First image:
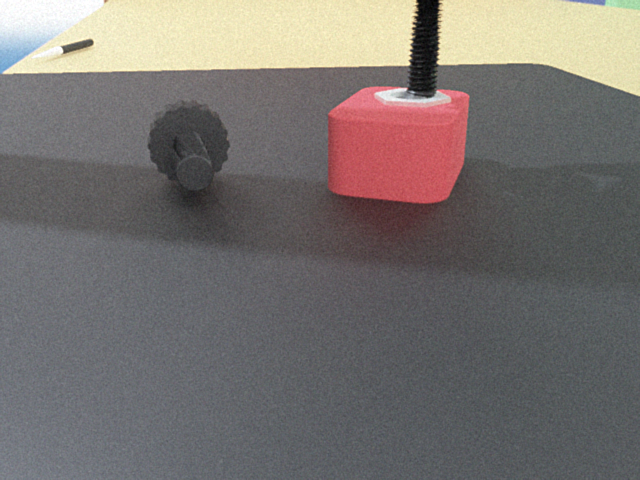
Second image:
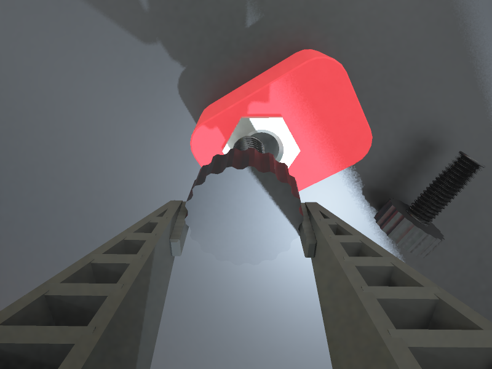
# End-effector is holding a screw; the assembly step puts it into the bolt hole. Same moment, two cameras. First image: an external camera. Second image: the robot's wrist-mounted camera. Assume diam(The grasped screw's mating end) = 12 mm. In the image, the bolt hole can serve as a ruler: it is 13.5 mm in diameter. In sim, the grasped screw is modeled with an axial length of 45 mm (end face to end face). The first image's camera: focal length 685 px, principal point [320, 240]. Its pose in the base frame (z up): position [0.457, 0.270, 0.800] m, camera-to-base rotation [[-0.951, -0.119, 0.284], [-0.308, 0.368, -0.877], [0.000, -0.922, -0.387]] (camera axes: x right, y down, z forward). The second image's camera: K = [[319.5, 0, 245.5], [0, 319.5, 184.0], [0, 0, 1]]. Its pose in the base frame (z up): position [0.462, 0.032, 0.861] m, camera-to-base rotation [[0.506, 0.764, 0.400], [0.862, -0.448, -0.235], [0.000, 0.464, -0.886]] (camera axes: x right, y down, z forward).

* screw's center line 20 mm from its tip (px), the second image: [247, 174]
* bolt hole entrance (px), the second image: [261, 151]
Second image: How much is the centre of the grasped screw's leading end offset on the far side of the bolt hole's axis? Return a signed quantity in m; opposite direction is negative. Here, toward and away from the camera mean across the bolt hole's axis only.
-0.0007
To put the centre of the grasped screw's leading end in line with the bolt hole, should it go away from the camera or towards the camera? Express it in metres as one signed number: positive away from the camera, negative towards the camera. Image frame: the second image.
0.0007
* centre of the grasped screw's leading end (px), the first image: [421, 92]
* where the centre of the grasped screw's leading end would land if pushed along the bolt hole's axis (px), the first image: [421, 93]
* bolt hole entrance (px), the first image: [412, 95]
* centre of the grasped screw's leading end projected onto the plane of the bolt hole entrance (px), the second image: [248, 150]
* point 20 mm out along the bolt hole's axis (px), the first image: [415, 39]
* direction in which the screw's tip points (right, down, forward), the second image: [0.04, -0.46, 0.88]
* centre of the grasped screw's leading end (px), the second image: [248, 150]
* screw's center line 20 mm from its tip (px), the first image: [425, 37]
